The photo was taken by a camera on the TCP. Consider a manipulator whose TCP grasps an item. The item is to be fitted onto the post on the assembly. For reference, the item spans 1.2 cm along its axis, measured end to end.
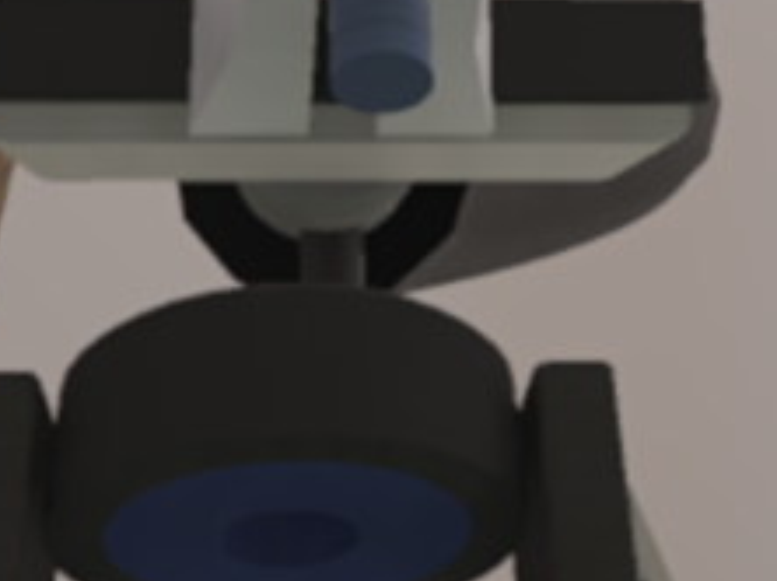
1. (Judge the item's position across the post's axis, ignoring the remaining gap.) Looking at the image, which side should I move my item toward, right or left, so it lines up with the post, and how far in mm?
Right, 8.4 mm
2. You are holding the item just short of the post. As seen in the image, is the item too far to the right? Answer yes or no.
No
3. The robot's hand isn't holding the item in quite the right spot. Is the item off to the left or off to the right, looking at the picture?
It's off to the left.
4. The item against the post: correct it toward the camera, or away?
toward the camera
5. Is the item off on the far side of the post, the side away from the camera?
Yes
